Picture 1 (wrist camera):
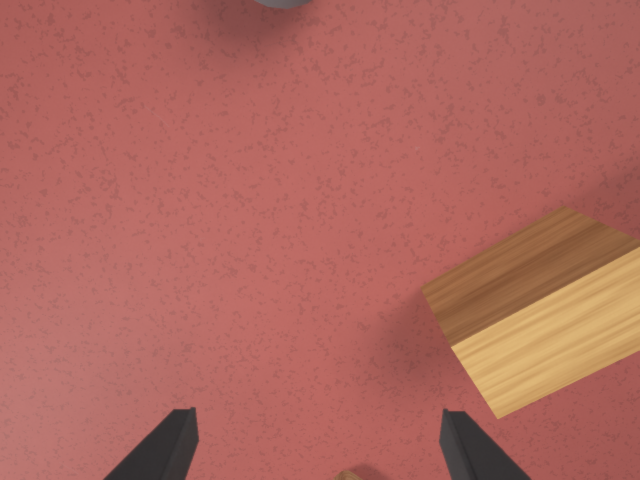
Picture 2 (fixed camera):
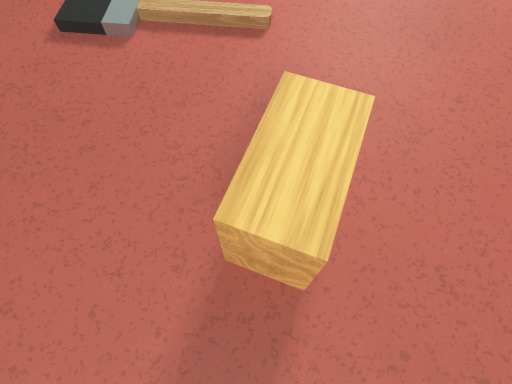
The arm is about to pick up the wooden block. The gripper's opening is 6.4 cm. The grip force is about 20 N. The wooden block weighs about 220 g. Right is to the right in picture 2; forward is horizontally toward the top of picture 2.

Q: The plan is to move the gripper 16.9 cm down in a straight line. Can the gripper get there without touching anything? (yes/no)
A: no
